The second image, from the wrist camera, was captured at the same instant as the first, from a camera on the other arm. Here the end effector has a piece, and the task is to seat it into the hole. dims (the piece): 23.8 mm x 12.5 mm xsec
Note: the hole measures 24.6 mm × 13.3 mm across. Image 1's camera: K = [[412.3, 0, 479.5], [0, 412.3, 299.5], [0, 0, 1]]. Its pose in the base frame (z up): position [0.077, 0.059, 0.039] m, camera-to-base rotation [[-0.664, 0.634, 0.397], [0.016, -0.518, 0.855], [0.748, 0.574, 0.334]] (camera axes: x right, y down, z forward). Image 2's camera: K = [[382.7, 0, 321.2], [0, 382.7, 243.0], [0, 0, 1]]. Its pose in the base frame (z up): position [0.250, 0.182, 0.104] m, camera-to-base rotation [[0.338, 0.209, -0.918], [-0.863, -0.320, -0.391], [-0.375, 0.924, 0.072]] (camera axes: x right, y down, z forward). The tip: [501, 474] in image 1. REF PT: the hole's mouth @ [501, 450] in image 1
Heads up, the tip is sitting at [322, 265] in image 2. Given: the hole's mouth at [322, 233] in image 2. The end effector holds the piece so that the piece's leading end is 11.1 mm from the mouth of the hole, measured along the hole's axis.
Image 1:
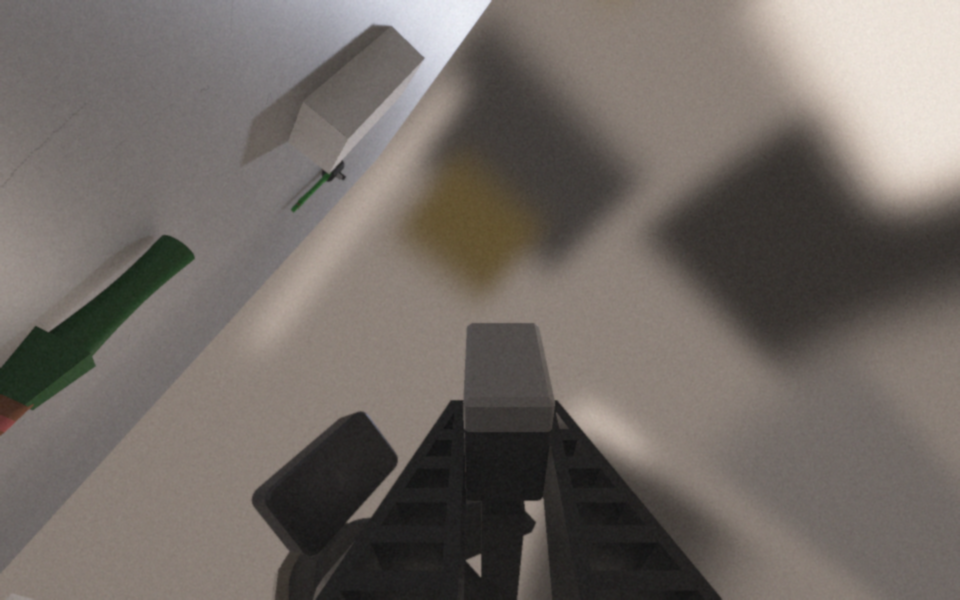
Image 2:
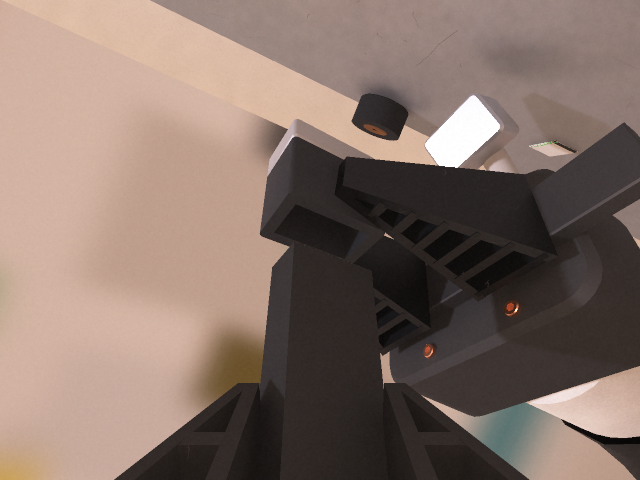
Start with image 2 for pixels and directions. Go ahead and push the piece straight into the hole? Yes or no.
Yes. It's lined up and straight, so guide it straight in.
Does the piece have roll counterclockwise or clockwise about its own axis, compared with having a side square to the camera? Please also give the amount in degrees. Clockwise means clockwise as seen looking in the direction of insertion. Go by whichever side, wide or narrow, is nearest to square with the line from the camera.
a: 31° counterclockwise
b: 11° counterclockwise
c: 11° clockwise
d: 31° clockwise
d
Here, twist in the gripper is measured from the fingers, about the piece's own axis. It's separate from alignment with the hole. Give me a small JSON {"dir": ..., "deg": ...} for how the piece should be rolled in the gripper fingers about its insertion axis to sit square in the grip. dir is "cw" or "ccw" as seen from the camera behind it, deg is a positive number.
{"dir": "ccw", "deg": 31}
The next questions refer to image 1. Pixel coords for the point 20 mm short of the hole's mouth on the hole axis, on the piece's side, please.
[500, 492]
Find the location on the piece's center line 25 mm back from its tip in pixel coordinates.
[499, 521]
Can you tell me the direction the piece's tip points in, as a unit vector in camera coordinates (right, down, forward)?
[0.00, -0.85, -0.52]
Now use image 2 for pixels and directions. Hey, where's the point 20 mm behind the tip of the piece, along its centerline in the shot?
[322, 332]
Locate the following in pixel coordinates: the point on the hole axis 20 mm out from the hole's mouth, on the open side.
[322, 292]
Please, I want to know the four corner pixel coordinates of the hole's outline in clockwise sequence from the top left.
[295, 204], [370, 235], [344, 259], [273, 232]
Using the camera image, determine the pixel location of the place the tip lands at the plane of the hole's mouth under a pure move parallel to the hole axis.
[322, 234]
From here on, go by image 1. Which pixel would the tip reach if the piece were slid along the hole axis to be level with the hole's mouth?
[502, 450]
